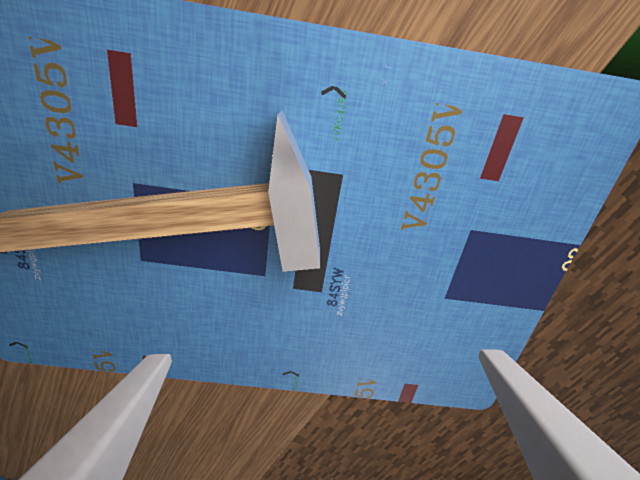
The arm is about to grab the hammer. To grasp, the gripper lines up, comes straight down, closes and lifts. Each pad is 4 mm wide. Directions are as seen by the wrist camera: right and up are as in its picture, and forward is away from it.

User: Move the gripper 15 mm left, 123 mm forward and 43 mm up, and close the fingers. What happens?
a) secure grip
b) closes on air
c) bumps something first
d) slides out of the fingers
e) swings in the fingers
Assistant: a

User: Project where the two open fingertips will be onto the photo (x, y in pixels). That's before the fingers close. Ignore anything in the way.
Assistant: [228, 233] and [372, 231]
